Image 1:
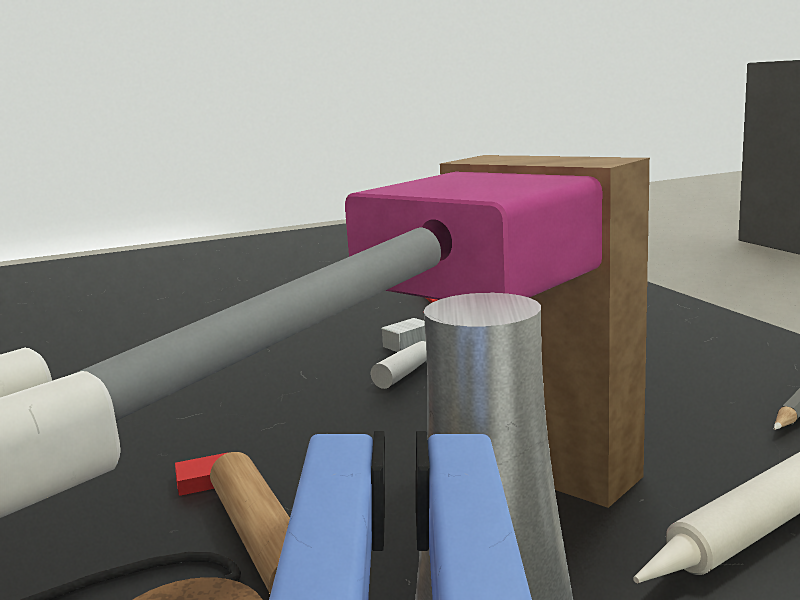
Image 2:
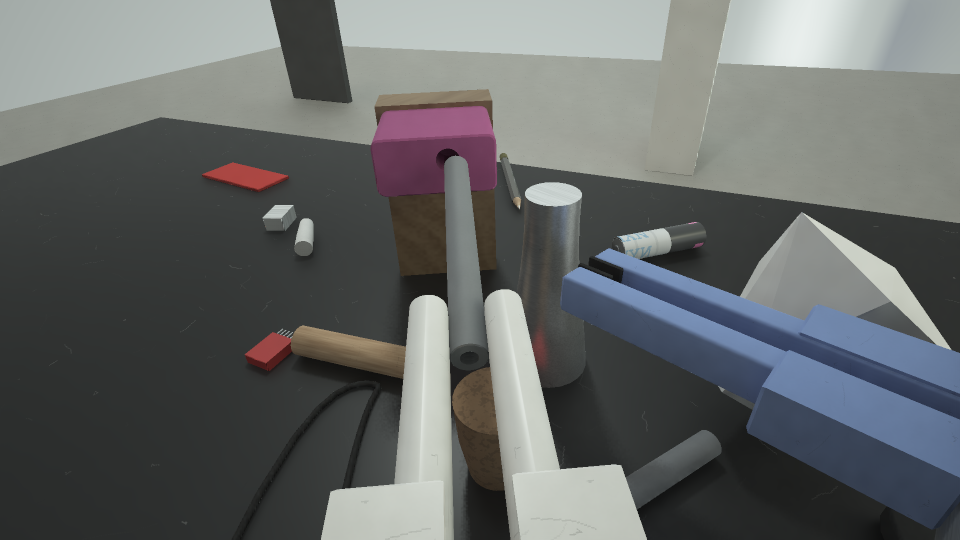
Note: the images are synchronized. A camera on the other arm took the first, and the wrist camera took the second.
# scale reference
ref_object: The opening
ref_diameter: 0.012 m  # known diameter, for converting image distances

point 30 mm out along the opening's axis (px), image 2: [448, 184]
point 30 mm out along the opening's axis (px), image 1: [361, 262]
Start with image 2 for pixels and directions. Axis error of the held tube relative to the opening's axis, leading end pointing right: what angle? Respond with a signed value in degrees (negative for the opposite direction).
0
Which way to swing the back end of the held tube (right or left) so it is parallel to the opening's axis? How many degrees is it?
0°
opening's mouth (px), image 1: [435, 240]
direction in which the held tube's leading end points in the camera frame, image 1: [0.66, -0.33, 0.67]
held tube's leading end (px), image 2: [456, 166]
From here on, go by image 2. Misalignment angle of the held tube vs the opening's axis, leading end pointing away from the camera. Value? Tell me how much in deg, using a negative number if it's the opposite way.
-6
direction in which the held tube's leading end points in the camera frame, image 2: [-0.08, -0.62, 0.78]
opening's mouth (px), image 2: [448, 160]
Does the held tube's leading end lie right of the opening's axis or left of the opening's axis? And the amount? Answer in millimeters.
right, 4 mm
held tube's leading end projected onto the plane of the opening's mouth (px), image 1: [445, 241]
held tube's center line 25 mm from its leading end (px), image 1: [360, 276]
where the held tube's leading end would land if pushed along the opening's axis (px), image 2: [455, 159]
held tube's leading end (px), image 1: [424, 247]
